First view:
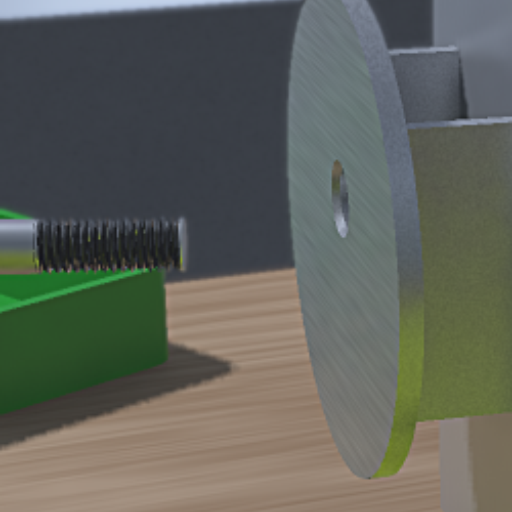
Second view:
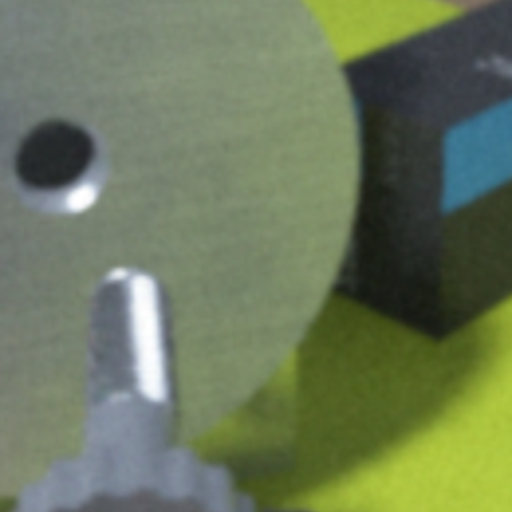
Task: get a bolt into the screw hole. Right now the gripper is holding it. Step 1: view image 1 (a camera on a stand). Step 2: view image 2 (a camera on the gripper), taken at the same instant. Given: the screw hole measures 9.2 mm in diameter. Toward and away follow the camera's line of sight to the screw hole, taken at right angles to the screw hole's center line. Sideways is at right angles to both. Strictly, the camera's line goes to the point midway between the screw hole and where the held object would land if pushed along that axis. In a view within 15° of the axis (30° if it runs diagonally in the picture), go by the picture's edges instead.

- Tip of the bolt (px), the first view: [185, 244]
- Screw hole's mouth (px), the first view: [340, 198]
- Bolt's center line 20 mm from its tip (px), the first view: [40, 246]
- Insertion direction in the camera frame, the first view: [0.93, -0.10, 0.34]
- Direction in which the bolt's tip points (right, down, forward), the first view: [0.99, -0.02, 0.12]
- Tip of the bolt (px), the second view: [130, 304]
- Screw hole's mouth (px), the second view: [59, 165]
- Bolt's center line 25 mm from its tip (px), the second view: [132, 469]
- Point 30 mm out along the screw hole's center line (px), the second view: [128, 303]
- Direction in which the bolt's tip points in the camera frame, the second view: [-0.05, -0.35, 0.93]
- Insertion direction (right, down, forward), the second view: [-0.29, -0.33, 0.90]
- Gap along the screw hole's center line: 22.8 mm
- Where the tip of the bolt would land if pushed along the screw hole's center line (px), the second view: [78, 200]
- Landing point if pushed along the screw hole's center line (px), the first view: [343, 231]
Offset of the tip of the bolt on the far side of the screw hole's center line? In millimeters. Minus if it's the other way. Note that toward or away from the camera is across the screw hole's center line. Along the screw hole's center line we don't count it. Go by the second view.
+4.8
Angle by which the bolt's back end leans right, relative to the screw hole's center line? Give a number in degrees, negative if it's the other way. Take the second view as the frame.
-13
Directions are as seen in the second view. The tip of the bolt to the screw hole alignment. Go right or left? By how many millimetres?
Left, 0.1 mm
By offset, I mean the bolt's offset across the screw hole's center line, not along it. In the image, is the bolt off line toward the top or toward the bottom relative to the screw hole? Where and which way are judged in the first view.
Toward the bottom
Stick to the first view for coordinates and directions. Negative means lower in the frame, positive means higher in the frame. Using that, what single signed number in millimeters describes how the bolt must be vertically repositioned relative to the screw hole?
+4.8 mm
